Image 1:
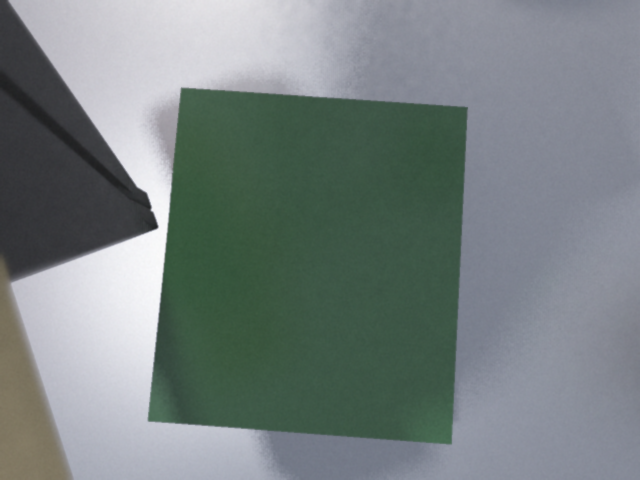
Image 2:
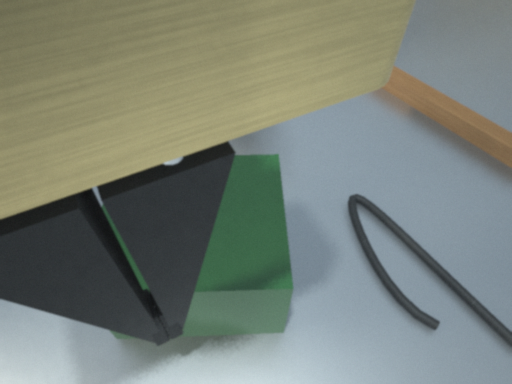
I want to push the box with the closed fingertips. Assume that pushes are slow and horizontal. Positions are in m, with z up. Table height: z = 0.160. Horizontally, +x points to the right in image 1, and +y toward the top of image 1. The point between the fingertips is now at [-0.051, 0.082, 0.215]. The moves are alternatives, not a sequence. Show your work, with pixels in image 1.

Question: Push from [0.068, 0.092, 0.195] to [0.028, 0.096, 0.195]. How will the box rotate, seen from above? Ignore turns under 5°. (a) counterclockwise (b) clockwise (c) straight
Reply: Center of mass: [313, 265]
Path: [498, 196] to [383, 184]
Looking along the push, its line passes 0.030 m right of the center of mass.
Pushing on the right turns it counterclockwise.
Answer: a

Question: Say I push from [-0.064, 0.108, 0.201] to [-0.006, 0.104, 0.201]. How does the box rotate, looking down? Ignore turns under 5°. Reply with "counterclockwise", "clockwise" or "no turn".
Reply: Center of mass: [313, 265]
Path: [111, 147] to [280, 159]
Looking along the push, its line passes 0.034 m left of the center of mass.
Pushing on the left turns it clockwise.
Answer: clockwise

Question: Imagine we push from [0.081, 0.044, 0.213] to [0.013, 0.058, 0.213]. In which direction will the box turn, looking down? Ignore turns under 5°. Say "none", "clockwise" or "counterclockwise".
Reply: Center of mass: [313, 265]
Path: [564, 342] to [341, 297]
Looking along the push, its line passes 0.009 m left of the center of mass.
Pushing on the left turns it clockwise.
Answer: clockwise

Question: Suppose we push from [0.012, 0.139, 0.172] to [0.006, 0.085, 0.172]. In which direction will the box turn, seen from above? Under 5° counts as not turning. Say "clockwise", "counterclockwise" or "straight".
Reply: Center of mass: [313, 265]
Path: [333, 89] to [319, 224]
The line of the push goes through the center of mass.
That leaves almost no lever to turn it.
Answer: straight

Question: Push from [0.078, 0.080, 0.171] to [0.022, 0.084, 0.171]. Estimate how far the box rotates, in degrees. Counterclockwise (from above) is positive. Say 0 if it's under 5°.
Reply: Center of mass: [313, 265]
Path: [505, 238] to [359, 229]
Looking along the push, its line passes 0.016 m right of the center of mass.
Pushing on the right turns it counterclockwise.
Answer: 25
